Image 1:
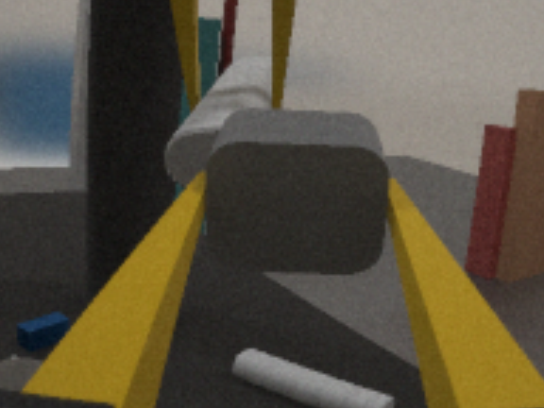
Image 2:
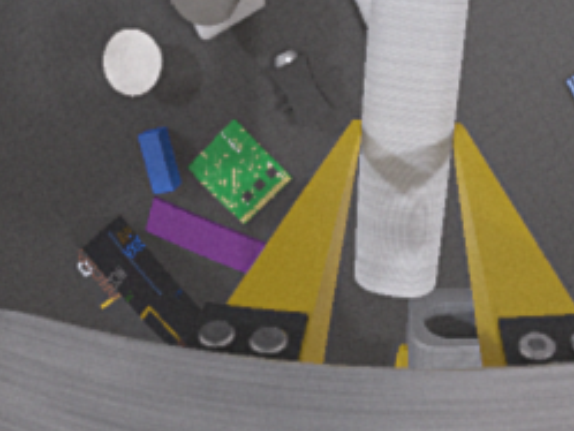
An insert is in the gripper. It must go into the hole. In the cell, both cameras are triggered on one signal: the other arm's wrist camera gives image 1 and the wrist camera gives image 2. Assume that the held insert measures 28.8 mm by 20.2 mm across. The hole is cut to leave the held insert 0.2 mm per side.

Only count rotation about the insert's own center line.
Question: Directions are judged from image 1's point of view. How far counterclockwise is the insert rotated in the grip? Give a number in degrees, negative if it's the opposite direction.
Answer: 9
